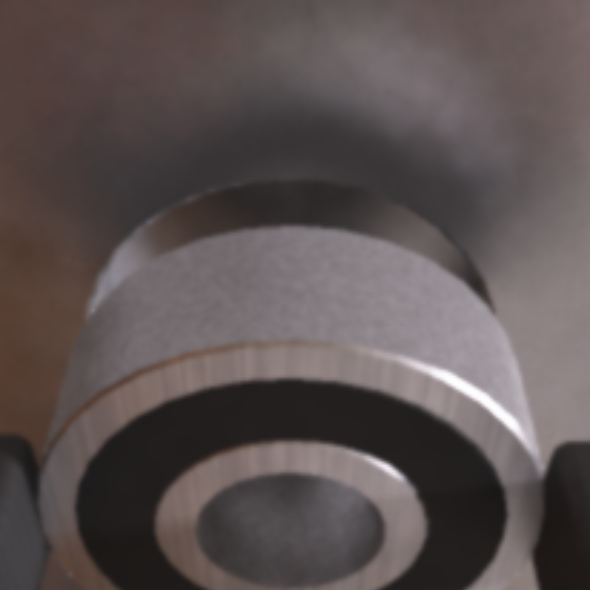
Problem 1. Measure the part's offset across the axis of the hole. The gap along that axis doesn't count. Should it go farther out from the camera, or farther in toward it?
Farther out from the camera, 3.7 mm.
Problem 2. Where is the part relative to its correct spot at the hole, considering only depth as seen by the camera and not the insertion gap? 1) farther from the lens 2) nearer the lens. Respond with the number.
2
